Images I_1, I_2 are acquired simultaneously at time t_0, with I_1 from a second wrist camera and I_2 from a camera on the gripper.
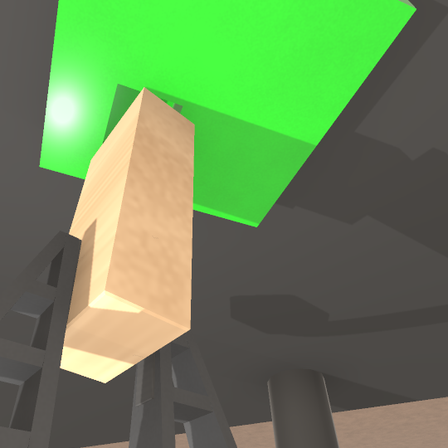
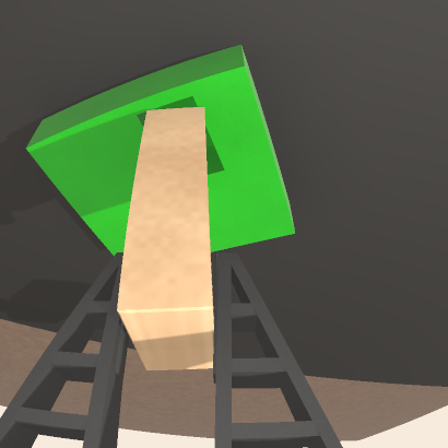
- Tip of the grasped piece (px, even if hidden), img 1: (140, 142)
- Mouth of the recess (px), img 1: (136, 141)
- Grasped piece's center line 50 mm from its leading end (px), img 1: (122, 246)
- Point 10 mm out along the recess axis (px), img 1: (133, 158)
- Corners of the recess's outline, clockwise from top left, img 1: (117, 83), (183, 106), (150, 186), (95, 171)
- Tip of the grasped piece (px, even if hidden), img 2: (179, 146)
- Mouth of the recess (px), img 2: (182, 143)
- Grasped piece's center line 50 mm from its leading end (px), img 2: (175, 249)
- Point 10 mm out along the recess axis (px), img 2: (181, 159)
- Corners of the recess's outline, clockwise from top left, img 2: (136, 115), (192, 95), (224, 170), (174, 184)
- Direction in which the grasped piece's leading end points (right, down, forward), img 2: [-0.07, -0.80, 0.60]
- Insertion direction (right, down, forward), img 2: [-0.04, -0.79, 0.61]
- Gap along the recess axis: 1 mm
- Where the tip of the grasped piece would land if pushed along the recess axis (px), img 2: (179, 145)
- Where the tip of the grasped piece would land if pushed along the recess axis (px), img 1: (140, 141)
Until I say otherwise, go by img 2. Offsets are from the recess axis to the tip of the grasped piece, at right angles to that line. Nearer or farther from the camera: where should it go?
nearer
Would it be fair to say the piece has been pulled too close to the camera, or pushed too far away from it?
pushed
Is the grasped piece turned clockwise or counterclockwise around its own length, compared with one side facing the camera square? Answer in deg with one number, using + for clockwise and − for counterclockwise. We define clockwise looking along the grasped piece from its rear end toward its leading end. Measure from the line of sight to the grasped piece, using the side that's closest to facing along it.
-7
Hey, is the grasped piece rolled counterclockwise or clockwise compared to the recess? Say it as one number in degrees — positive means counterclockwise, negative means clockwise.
-18
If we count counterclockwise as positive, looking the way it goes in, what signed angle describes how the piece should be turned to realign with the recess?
18°
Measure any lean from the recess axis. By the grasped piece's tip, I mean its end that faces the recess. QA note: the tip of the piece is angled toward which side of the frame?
Left
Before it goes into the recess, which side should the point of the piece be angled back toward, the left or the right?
It should be angled back toward the right.
